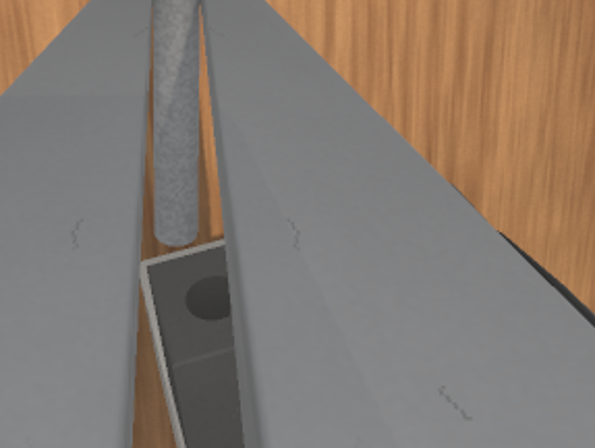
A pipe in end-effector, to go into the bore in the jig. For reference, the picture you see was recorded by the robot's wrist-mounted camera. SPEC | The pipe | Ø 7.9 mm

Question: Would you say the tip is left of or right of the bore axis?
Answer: left

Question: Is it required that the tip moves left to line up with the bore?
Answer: no

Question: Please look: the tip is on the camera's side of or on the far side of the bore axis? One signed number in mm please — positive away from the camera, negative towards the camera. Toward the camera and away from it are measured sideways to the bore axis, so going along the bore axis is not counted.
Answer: +7.9

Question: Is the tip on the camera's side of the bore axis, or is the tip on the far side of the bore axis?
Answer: far side

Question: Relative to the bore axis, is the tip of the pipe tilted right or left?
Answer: left

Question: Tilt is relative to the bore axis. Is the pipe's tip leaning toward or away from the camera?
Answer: It's leaning toward the camera.

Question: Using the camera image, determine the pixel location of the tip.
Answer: [175, 232]

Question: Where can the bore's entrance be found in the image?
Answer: [214, 297]

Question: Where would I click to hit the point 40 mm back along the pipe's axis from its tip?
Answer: [176, 29]

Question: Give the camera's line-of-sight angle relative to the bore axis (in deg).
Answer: 46°

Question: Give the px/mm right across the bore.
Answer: 5.6

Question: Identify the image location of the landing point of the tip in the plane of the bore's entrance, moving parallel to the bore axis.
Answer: [182, 270]

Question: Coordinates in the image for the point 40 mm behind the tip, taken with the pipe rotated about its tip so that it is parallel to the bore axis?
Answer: [140, 36]
